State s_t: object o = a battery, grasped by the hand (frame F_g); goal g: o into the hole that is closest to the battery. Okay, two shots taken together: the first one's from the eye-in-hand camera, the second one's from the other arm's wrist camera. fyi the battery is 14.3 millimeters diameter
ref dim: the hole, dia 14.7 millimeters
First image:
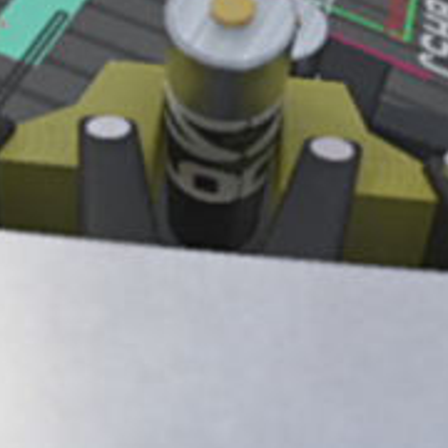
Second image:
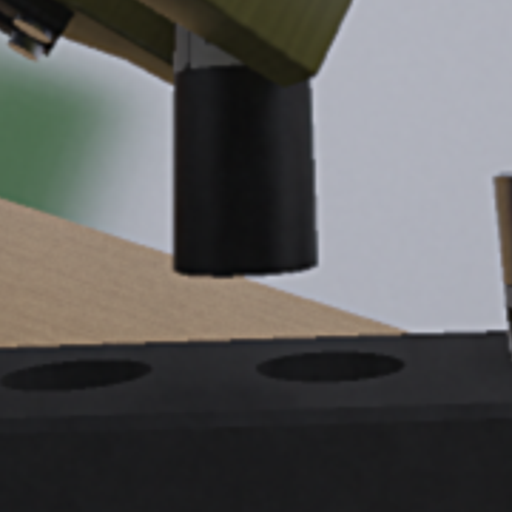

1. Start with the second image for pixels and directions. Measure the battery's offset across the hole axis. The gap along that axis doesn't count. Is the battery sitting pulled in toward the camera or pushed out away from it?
Pulled in toward the camera, 3.5 mm.
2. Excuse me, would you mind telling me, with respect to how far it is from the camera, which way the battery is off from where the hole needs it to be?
Too near the camera
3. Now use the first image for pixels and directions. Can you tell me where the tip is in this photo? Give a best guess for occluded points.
[212, 215]
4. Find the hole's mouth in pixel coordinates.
[212, 192]
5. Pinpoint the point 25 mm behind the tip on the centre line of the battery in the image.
[220, 131]
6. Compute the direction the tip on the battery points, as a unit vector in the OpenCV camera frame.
[-0.05, 0.47, 0.88]
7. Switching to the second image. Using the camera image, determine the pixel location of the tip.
[245, 270]
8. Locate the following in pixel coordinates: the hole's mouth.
[330, 365]
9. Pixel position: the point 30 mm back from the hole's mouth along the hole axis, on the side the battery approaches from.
[316, 60]
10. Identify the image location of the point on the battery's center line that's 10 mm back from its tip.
[244, 164]
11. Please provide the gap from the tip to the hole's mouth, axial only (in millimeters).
9.3
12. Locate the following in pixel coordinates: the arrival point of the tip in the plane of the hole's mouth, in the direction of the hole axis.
[247, 376]
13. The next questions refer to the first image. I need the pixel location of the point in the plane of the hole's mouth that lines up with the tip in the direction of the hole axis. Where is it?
[211, 239]
